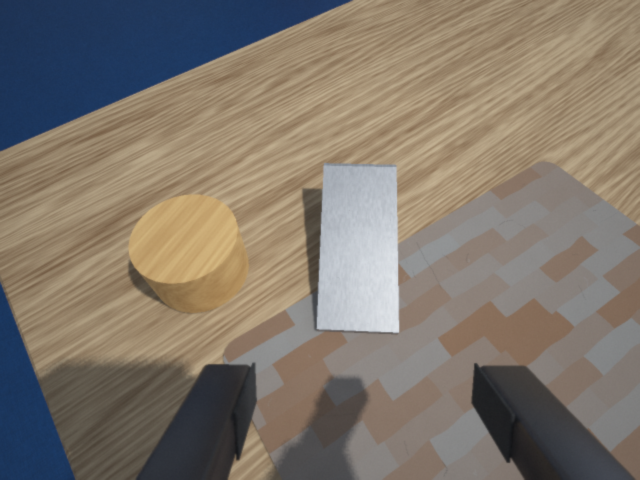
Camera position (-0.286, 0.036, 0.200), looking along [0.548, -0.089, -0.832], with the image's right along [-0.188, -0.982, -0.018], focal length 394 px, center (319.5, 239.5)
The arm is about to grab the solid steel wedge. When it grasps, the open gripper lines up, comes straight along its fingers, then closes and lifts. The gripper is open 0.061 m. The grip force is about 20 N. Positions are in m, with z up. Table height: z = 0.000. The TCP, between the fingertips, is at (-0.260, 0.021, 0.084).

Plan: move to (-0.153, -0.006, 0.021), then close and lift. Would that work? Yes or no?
Yes

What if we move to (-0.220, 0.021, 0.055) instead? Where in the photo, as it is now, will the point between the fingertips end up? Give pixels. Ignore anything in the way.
(333, 299)

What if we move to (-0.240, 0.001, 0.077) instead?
(404, 315)

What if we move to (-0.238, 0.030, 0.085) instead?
(317, 315)

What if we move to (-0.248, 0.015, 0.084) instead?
(373, 339)

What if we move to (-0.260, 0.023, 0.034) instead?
(348, 416)

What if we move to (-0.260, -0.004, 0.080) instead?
(443, 369)

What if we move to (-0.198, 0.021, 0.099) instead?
(321, 186)
